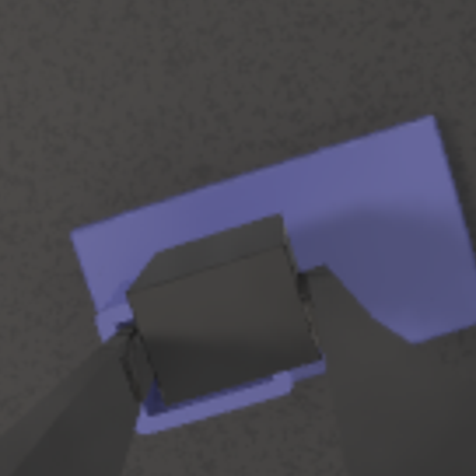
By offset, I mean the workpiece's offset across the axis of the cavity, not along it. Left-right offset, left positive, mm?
-9 mm
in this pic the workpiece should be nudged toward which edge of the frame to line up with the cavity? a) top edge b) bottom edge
b
